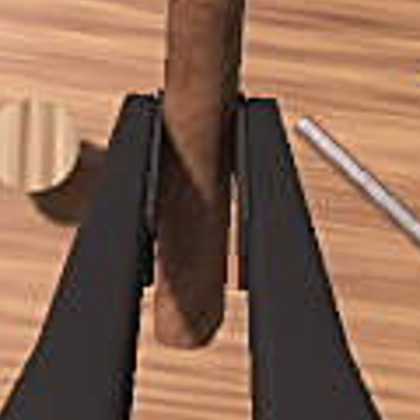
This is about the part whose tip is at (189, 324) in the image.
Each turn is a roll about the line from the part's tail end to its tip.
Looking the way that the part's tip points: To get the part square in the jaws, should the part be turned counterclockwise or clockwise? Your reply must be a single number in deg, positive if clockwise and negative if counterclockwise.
-16
